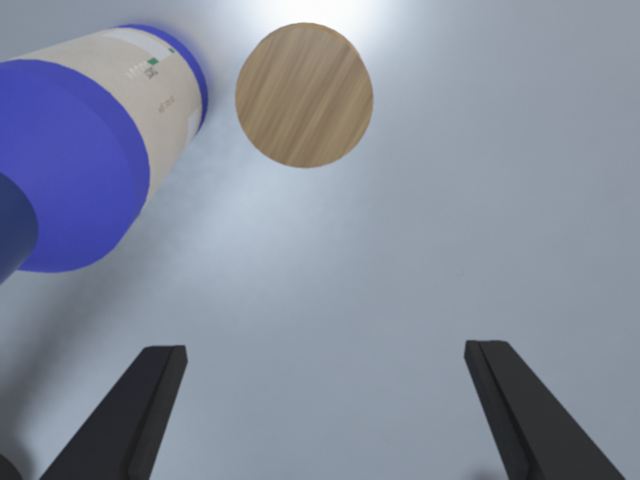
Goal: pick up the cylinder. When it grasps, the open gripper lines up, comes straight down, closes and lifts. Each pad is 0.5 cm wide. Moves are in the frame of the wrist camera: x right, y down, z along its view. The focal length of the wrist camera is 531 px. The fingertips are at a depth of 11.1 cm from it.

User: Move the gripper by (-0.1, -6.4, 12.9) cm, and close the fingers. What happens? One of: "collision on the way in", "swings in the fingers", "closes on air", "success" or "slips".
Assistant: slips
